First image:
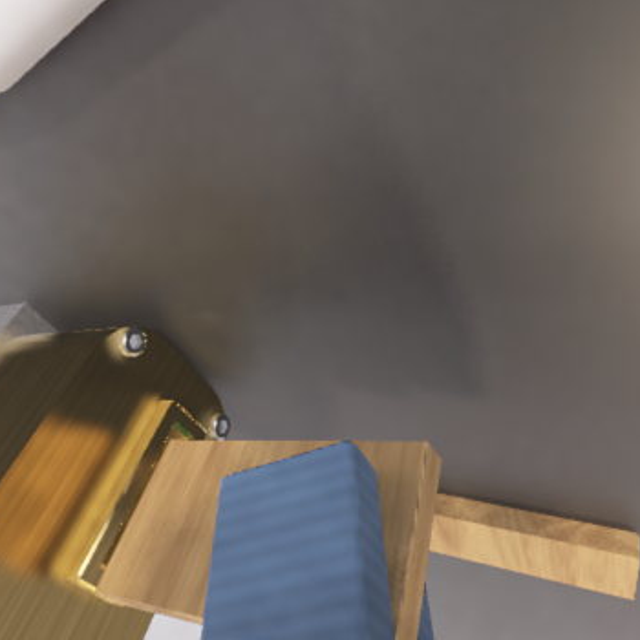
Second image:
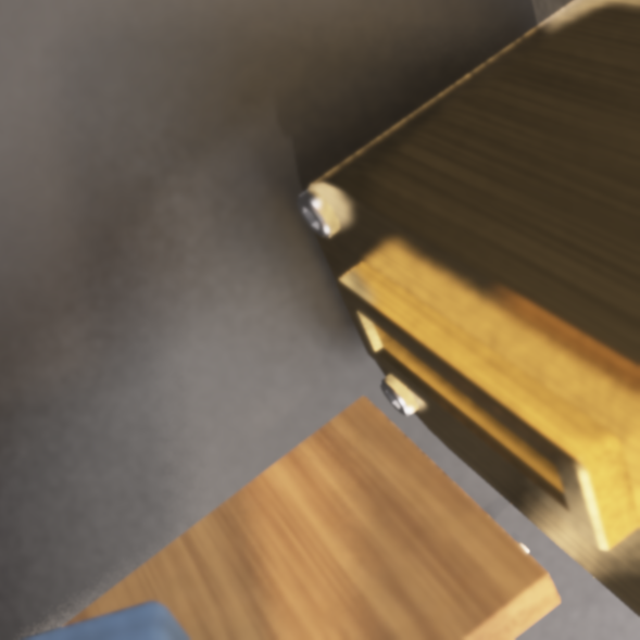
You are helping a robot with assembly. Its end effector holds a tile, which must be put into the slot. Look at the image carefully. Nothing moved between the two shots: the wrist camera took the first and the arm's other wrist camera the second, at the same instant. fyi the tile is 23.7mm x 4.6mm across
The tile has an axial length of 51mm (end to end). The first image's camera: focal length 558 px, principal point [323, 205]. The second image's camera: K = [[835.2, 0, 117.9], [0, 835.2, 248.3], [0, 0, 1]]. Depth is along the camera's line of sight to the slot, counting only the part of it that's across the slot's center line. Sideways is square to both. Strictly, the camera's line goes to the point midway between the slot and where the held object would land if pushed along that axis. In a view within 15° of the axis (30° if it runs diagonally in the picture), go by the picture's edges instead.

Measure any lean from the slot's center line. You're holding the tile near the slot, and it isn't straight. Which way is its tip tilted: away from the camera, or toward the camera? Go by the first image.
away
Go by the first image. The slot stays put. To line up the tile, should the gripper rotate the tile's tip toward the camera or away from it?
Rotate the tip 3° toward the camera.
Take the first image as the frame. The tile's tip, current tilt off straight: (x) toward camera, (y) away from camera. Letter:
y
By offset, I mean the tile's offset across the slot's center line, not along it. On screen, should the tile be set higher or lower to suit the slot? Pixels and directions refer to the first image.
higher
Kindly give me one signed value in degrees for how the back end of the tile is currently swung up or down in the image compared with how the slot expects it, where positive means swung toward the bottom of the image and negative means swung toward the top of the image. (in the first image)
-2°
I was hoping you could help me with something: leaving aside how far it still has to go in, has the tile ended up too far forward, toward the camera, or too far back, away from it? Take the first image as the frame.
forward
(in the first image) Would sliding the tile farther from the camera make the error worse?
No
